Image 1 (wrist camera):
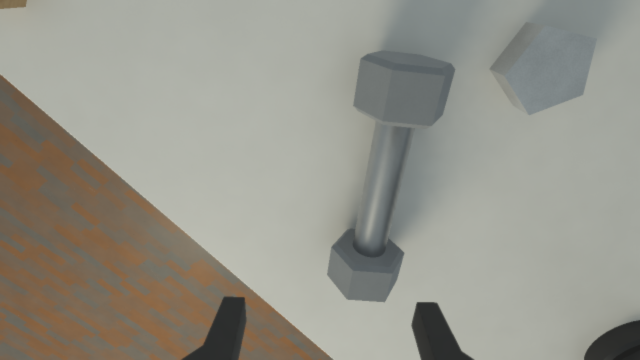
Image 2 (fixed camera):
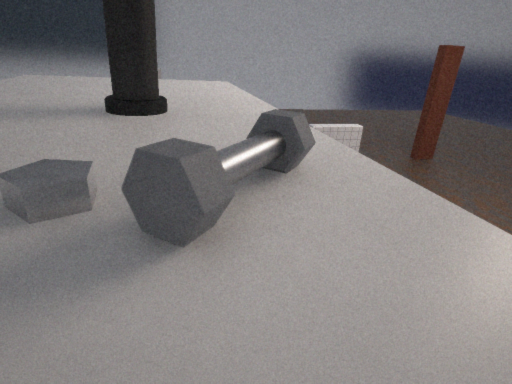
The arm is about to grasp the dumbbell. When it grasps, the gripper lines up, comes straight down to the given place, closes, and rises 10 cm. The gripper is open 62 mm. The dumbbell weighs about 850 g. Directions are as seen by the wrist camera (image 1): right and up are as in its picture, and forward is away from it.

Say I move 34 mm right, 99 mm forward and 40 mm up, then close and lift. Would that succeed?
No

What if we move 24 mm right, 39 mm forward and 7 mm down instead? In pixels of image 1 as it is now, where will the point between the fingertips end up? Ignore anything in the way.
[379, 296]

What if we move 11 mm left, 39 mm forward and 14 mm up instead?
[304, 251]
